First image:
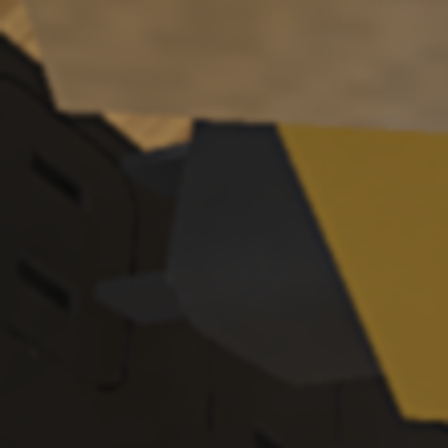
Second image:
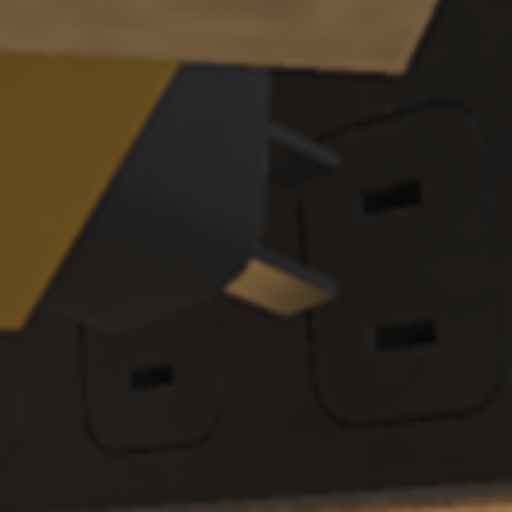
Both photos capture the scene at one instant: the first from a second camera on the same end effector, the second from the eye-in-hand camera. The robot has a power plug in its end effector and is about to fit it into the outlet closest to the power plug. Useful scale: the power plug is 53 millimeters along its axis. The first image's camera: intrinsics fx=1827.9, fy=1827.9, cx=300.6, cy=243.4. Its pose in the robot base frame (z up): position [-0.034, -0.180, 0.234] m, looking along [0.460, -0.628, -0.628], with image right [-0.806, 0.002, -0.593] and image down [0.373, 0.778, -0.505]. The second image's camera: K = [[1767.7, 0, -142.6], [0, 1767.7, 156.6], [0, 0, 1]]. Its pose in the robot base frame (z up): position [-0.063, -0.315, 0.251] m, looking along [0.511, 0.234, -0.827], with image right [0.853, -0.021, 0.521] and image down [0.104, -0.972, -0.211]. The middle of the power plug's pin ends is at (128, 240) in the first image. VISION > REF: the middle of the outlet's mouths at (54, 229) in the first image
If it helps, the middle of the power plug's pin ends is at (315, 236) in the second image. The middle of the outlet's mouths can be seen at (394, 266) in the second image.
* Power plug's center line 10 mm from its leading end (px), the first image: (212, 223)
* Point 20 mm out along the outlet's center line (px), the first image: (224, 144)
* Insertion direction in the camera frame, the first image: [-0.81, 0.37, 0.46]
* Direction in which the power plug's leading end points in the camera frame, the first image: [-0.79, 0.14, 0.60]
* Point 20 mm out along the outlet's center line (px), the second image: (230, 249)
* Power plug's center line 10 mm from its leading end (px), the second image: (232, 197)
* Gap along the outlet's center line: 7 mm
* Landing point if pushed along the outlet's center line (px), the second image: (368, 242)
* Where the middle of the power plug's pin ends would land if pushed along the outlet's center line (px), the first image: (72, 267)
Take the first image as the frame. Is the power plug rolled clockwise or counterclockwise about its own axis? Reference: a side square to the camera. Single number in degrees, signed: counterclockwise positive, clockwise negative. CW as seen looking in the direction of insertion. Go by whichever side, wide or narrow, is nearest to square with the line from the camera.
-31
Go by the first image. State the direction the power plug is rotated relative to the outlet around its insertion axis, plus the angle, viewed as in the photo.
counterclockwise, 7°
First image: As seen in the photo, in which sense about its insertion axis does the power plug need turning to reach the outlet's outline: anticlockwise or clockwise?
clockwise
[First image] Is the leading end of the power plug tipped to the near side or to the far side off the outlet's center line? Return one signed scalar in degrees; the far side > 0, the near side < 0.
11
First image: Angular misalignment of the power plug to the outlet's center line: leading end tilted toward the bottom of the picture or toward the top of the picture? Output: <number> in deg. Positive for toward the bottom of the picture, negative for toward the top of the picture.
-11
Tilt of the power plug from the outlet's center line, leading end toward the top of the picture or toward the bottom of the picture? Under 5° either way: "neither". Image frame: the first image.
Up
